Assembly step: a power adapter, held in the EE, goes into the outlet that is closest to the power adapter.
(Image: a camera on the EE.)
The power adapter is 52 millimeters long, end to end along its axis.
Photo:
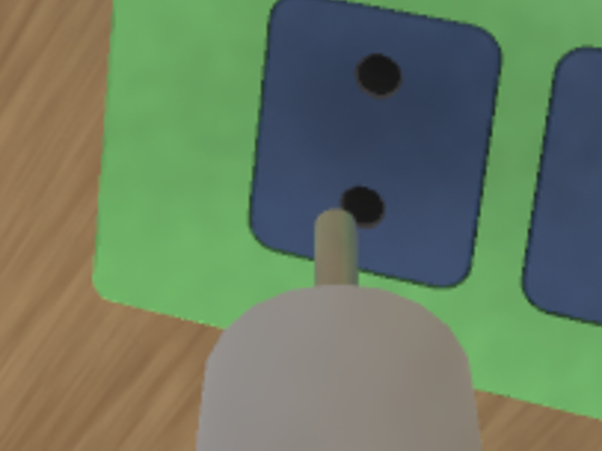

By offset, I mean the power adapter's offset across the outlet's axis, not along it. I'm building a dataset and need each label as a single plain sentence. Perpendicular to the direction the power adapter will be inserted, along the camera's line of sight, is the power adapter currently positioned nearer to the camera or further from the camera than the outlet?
It is positioned further from the camera.

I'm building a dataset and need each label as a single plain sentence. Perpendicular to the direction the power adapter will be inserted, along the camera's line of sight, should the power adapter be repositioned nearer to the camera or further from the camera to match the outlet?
It should be repositioned nearer to the camera.

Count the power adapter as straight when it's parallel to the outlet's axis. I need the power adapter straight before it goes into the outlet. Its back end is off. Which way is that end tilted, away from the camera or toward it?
Away from the camera.

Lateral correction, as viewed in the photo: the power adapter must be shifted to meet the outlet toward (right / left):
Left

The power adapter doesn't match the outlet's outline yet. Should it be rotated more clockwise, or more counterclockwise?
It should be rotated more clockwise.

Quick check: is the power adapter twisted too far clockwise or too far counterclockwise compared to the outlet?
counterclockwise

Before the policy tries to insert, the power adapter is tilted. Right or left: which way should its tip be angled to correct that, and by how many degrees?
Right, 13 degrees
